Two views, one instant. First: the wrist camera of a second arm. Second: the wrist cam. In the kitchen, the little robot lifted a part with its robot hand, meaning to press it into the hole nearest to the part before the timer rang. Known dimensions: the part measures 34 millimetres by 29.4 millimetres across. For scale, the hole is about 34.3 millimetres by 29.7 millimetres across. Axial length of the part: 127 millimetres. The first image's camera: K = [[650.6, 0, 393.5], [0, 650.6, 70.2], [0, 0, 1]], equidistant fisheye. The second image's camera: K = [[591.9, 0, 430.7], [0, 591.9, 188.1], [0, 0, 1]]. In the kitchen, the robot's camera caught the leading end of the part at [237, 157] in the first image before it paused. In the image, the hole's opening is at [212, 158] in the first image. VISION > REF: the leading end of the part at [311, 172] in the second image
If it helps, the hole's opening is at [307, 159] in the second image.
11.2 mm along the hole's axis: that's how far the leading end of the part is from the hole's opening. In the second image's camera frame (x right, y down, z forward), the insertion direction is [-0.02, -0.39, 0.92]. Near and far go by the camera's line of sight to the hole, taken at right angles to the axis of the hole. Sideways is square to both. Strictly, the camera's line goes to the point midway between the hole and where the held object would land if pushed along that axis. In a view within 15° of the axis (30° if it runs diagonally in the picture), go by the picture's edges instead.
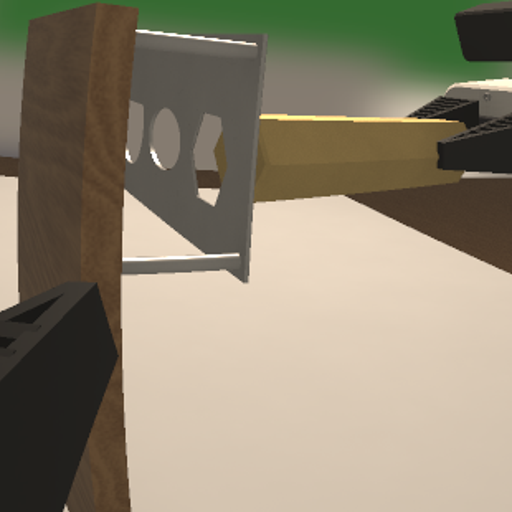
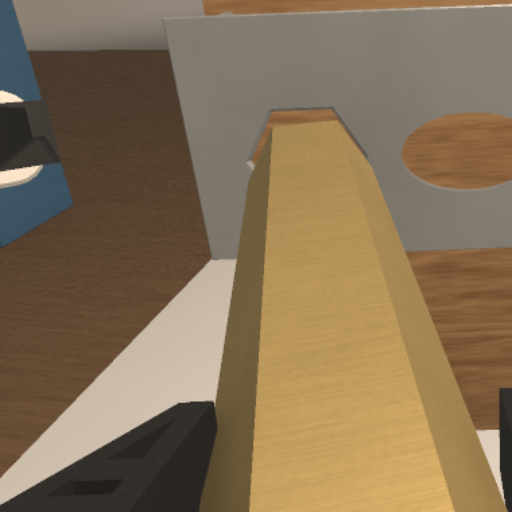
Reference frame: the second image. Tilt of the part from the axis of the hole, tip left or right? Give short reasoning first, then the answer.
Tip at [311, 172]
50 mm back along its center line: [321, 257]
If it were straight, that would be at [271, 263]
The difference has a component of 43.0 px right
At about 4.97 px/mm, that's 43.0 / 4.97 = 8.7 mm
Its back end leans asin(8.7 / 50) = 10° that way, so its tip points left
Final answer: left

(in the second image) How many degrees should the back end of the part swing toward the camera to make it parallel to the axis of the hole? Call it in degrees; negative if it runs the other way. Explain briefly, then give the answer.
Tip at [311, 172]
50 mm back along its center line: [321, 257]
If it were straight, that would be at [271, 263]
The difference has a component of 21.9 px toward the camera
At about 4.26 px/mm, that's 21.9 / 4.26 = 5.1 mm
Its back end leans asin(5.1 / 50) = 6° that way, so its tip points away from the camera
Final answer: -6

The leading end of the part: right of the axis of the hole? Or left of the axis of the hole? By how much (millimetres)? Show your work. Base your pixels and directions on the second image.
Tip at [311, 172], hole at [307, 159]
Gap along the axis ≈ 11.2 mm
Pushed straight in, it lands at [317, 158]
Its miss has a component of 8.6 px right
Scale that way ≈ 3.42 px/mm
Offset = 8.6 / 3.42 = 2.5 mm
Final answer: right, 2.5 mm

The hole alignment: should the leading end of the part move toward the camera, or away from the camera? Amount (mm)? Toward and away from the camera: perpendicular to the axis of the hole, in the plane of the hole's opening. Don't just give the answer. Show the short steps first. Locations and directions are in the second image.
The second image: tip at [311, 172], hole at [307, 159]
The first image: tip at [237, 157], hole at [212, 158]
Let g be the gap along the axis, d the offset away from the second image's camera, and s the offset to the right in the second image
s ≈ 2.5 mm
In the second image it looks 2.8 mm out along the axis: 0.39 g + 0.92 d - 0.02 s = 2.8
In the first image it looks 9.2 mm out along the axis: 0.92 g + 0.13 d - 0.36 s = 9.2
Solving: g = 11.2 mm, d = -1.7 mm
Final answer: away, 1.7 mm
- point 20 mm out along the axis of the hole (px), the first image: [263, 159]
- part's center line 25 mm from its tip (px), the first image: [291, 156]
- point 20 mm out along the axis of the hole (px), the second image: [294, 185]
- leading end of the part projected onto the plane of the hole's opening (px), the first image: [208, 156]
